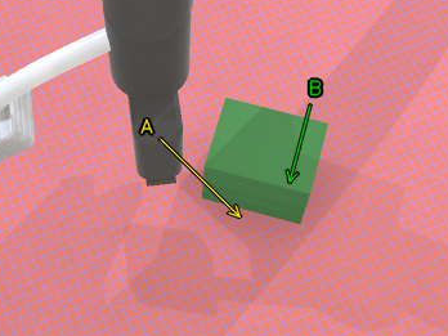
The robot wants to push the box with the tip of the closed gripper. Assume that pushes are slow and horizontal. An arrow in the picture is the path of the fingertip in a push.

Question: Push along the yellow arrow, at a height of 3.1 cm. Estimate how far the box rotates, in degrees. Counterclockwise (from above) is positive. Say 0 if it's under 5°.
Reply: 46
